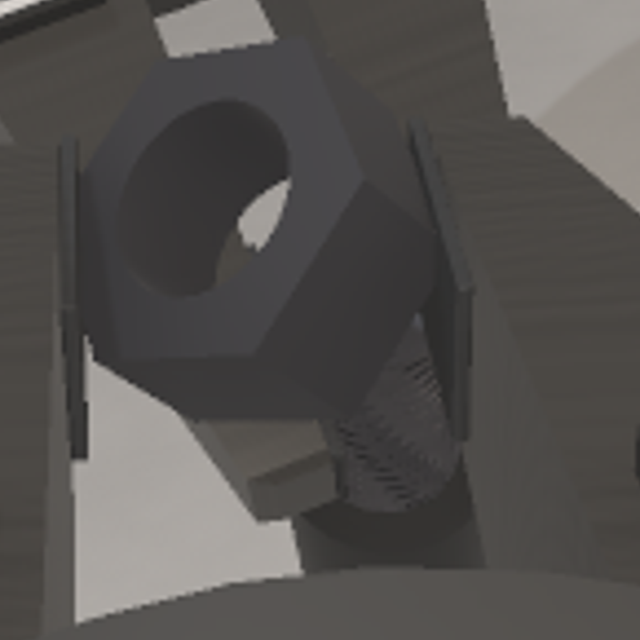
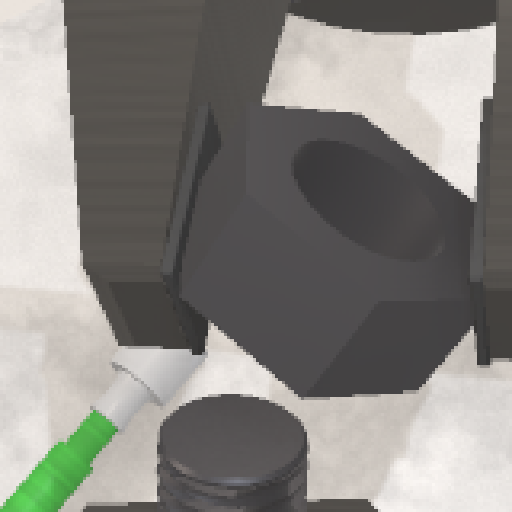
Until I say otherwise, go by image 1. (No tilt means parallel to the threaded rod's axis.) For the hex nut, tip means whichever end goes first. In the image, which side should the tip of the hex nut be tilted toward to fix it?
Left
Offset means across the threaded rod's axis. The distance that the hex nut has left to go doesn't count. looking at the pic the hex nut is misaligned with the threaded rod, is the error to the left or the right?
to the left
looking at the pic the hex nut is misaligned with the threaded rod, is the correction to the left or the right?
to the right
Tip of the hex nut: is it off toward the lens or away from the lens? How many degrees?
Toward the lens, 4°
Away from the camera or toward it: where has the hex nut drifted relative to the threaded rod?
Toward it
